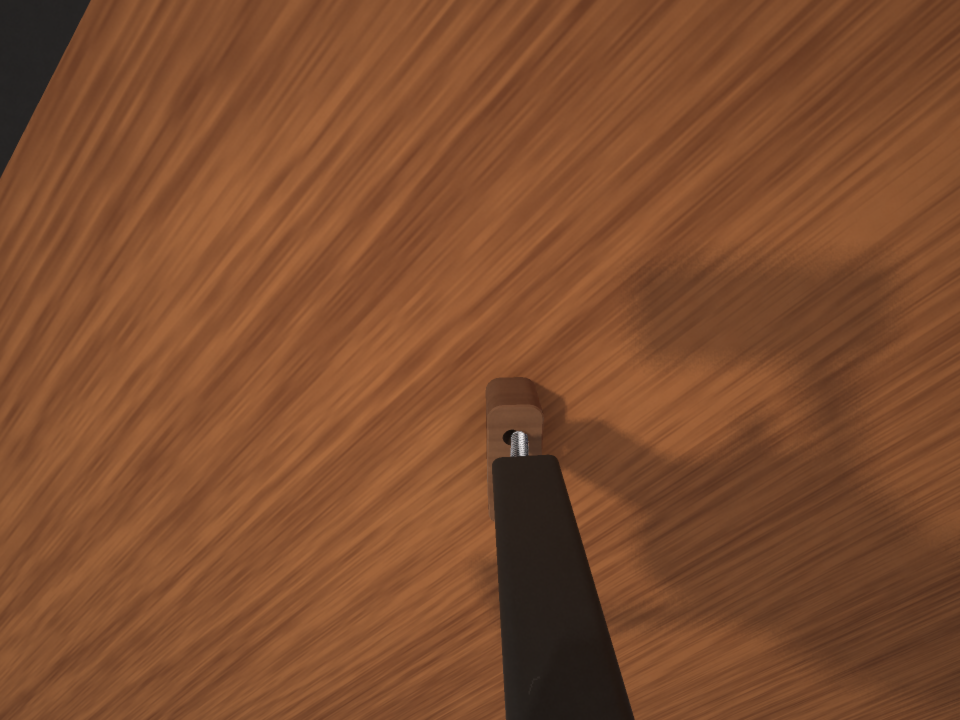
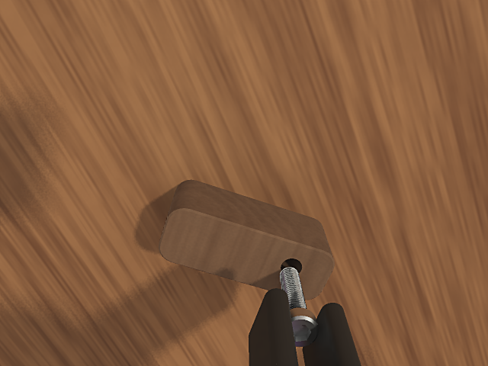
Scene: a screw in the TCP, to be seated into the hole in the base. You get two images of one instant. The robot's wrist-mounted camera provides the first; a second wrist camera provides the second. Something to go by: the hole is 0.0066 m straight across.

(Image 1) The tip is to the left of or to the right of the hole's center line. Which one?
Right

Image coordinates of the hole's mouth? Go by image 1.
(512, 437)

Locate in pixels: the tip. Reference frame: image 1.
(519, 437)

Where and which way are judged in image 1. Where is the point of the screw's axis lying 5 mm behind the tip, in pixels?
(519, 446)

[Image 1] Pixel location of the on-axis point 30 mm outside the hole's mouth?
(520, 500)

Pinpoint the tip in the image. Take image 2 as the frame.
(289, 275)

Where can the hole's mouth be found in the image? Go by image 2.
(291, 267)

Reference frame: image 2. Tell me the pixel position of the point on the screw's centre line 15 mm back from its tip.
(294, 302)

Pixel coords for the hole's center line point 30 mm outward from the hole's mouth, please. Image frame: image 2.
(304, 337)

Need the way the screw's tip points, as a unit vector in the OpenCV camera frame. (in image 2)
[0.00, -0.31, 0.95]

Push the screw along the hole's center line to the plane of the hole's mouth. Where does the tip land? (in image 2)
(288, 274)

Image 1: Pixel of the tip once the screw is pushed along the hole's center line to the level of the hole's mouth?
(519, 436)
